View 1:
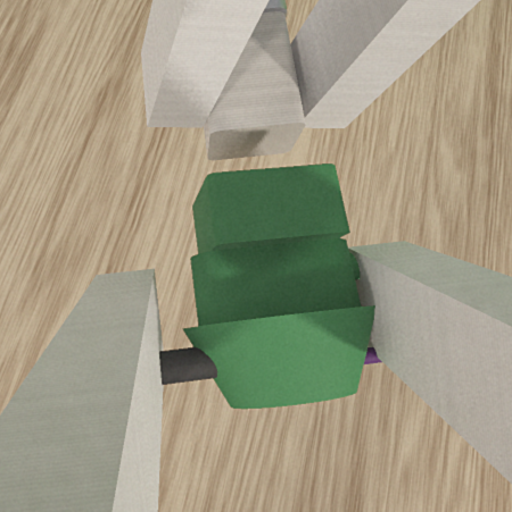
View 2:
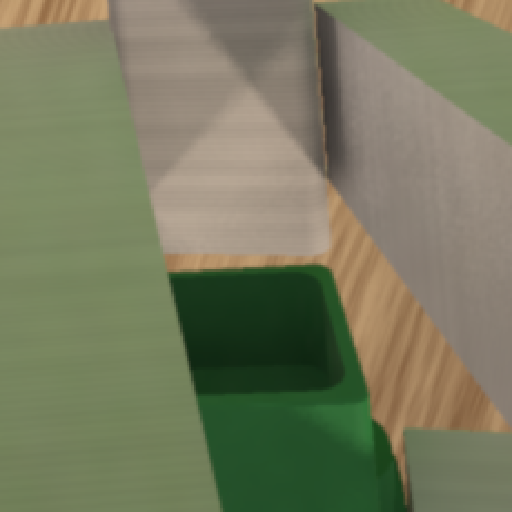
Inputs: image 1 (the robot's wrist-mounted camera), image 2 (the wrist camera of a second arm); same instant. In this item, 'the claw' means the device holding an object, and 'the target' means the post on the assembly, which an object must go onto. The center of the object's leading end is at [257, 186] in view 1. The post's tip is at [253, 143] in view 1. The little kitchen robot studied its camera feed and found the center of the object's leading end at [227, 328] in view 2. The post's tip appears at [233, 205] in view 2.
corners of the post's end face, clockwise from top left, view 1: [210, 131], [307, 121], [289, 152], [207, 161]
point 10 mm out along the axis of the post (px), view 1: [259, 183]
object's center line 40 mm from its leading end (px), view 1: [290, 381]
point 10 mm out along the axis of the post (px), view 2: [240, 287]
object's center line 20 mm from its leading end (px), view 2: [244, 497]
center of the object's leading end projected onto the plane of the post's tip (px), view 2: [218, 227]
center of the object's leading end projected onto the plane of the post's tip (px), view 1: [249, 136]
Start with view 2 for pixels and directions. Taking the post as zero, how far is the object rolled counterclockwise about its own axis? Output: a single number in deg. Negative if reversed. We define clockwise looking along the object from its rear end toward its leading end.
-6.9
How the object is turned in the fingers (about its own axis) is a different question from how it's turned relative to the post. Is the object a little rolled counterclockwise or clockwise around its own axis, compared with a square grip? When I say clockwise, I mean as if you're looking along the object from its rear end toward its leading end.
clockwise
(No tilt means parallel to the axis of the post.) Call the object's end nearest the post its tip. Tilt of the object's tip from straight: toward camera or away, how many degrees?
Away, 1.5°
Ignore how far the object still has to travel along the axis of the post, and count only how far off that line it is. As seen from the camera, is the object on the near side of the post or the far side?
near
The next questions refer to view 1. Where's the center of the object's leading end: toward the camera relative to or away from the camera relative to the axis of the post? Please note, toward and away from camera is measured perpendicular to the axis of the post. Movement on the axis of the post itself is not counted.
toward
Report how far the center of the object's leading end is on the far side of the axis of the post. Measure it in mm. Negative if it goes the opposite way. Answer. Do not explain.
-5
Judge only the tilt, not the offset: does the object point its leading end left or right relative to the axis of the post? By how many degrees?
left, 1.0°
